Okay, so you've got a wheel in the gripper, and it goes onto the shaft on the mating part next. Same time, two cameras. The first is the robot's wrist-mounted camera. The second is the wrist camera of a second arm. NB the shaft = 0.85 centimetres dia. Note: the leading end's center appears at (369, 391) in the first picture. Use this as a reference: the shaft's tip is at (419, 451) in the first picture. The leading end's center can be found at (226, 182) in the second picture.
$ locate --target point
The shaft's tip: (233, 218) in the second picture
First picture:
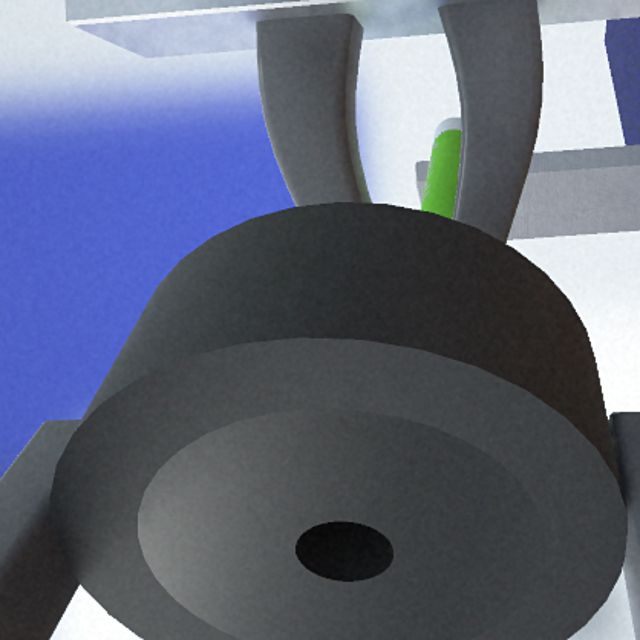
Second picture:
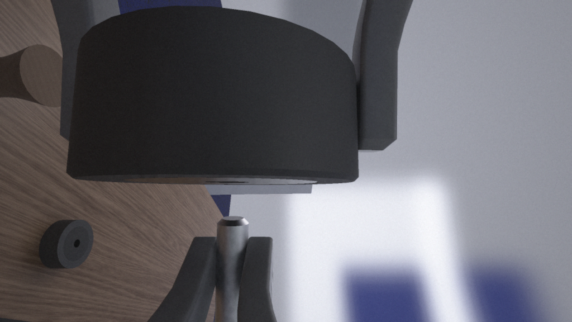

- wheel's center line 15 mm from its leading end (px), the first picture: (351, 507)
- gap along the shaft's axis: 11 mm
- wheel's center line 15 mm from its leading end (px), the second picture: (228, 109)
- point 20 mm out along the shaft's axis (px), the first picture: (404, 582)
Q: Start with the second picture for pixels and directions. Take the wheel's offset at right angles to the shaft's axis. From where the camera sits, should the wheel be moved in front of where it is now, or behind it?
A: behind
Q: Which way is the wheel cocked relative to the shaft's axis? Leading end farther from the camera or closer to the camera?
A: closer
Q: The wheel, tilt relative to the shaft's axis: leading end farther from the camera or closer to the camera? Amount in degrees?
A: closer, 6°
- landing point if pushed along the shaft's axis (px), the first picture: (382, 332)
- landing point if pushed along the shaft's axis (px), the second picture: (225, 237)
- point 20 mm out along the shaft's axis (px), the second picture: (234, 144)
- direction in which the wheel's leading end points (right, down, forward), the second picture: [0.00, 0.99, -0.12]
